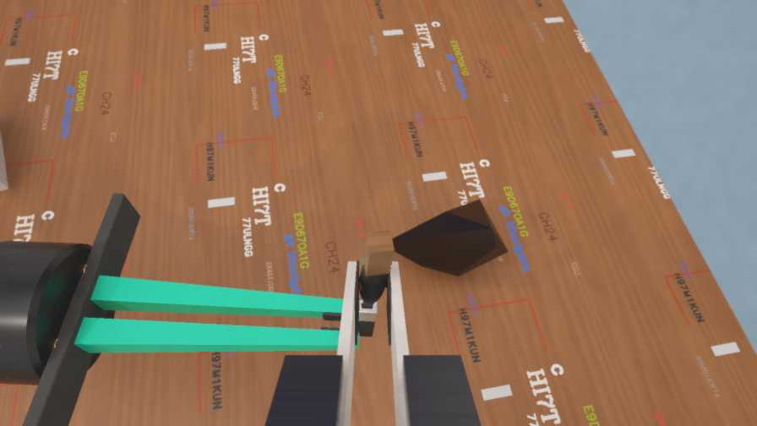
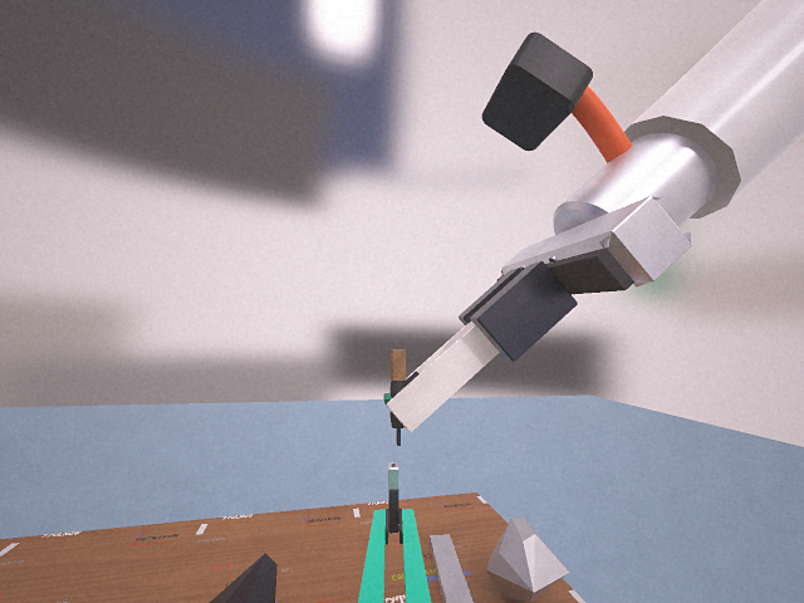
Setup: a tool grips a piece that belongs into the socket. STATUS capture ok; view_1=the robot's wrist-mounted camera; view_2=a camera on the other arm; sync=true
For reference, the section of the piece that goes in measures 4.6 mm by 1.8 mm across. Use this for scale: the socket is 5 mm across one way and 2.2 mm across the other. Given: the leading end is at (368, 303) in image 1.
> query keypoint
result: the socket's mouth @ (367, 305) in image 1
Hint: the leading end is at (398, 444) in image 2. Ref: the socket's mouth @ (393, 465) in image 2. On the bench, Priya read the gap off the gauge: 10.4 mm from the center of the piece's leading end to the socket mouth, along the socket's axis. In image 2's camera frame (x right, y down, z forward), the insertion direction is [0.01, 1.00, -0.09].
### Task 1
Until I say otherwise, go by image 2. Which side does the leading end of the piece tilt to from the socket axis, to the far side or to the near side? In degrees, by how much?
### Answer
Near side, 0.8°
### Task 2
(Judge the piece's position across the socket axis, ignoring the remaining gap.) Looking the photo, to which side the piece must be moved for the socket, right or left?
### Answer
Left
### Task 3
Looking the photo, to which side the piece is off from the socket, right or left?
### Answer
Right
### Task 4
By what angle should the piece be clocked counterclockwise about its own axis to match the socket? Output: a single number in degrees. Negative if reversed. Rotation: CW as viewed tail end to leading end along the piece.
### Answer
-11.5
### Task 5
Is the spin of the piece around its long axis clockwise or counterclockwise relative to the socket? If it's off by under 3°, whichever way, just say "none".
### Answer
Counterclockwise
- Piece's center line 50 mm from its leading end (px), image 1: (380, 242)
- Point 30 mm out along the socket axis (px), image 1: (371, 275)
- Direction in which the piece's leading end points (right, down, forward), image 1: [-0.08, 0.53, 0.85]
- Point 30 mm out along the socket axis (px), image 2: (393, 407)
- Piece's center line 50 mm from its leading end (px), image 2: (397, 350)
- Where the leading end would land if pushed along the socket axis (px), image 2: (398, 464)
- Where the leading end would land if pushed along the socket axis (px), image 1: (367, 312)
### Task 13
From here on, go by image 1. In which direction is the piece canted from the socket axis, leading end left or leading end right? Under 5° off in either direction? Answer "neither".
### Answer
neither
